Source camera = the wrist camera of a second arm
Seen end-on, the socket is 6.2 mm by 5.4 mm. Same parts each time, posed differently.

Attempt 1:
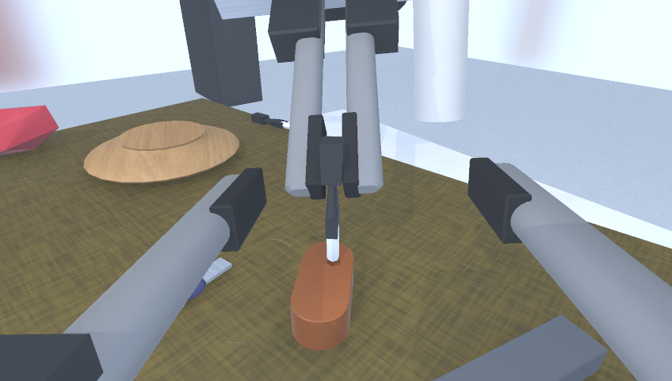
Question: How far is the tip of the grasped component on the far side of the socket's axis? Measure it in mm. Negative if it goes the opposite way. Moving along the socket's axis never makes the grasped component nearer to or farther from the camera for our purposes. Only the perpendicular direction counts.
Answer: 0

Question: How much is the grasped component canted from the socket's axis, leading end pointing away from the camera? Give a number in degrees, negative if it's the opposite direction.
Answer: 0
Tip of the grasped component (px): [333, 258]
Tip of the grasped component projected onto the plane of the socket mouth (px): [333, 261]

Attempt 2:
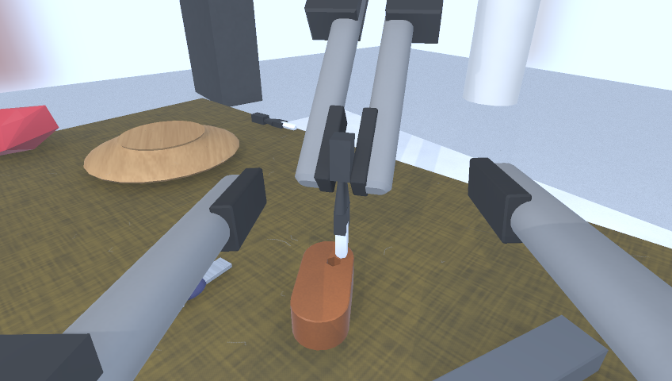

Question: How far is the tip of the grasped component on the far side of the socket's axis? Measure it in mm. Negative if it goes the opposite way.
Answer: 0

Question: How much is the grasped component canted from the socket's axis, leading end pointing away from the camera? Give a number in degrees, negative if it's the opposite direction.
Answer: 0
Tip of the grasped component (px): [341, 255]
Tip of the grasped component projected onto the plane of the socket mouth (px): [341, 260]

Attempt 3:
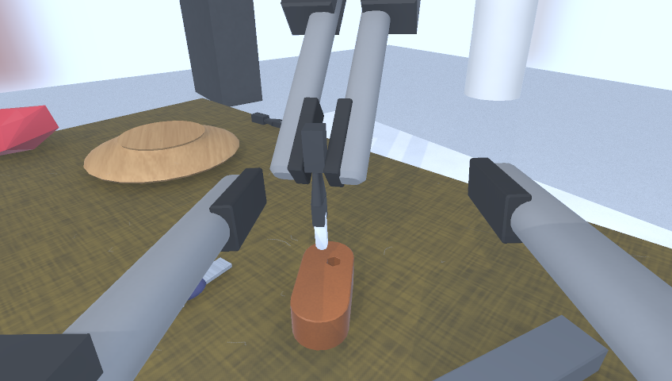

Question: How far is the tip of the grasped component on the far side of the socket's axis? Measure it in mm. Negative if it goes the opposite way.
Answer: 2

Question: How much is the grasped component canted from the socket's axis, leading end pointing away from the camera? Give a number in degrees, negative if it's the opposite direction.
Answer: 0
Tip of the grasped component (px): [322, 247]
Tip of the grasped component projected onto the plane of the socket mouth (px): [322, 258]
